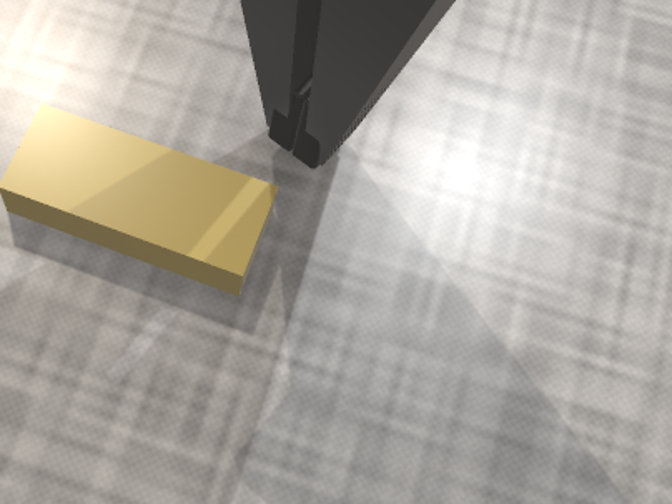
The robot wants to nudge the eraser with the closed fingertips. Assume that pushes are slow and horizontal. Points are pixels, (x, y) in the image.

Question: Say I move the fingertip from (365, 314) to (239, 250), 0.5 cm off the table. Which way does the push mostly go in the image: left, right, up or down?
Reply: left

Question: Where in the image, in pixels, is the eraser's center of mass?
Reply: (139, 199)

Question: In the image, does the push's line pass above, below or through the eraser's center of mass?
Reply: Through it

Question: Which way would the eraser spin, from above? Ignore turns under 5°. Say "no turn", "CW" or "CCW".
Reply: no turn
